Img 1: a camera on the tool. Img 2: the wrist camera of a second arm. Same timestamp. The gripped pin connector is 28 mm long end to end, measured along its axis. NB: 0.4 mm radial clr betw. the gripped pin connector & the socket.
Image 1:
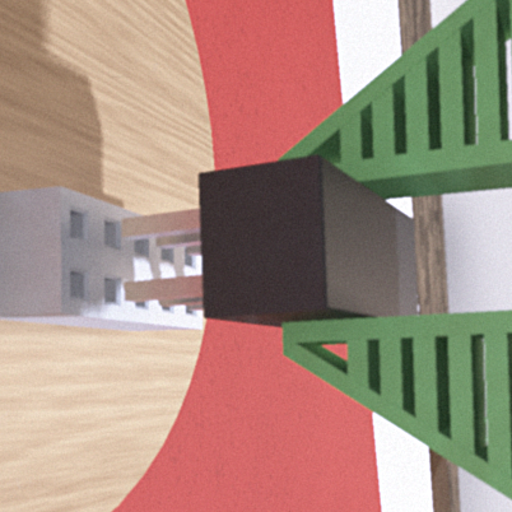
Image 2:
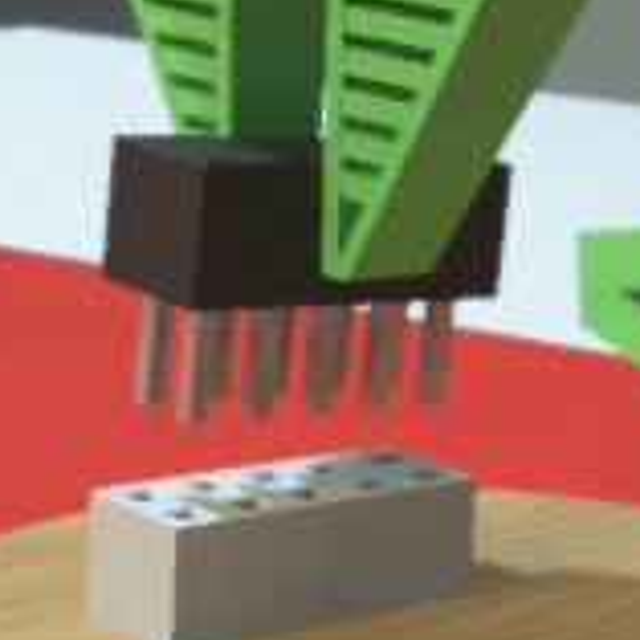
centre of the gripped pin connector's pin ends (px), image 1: (191, 274)
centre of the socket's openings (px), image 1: (141, 268)
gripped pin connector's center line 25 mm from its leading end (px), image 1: (355, 257)
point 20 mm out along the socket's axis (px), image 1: (266, 261)
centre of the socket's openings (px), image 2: (289, 484)
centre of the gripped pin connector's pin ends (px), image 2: (293, 402)
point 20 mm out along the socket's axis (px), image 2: (297, 305)
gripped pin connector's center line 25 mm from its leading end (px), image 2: (316, 178)
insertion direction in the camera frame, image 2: [-0.07, 0.98, 0.19]
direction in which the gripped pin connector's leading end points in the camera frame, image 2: [-0.12, 0.98, 0.18]
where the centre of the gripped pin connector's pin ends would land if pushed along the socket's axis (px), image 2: (290, 479)
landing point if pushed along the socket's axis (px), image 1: (138, 277)
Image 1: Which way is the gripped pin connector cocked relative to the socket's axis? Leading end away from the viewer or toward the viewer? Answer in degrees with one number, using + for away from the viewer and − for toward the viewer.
2
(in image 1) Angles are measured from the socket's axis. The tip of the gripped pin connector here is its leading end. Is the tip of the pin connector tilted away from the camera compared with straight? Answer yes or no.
yes
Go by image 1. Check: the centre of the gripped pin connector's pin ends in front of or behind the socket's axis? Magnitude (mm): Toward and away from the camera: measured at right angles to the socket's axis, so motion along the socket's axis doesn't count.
in front, 1.3 mm
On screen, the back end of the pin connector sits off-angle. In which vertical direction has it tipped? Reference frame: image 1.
Up
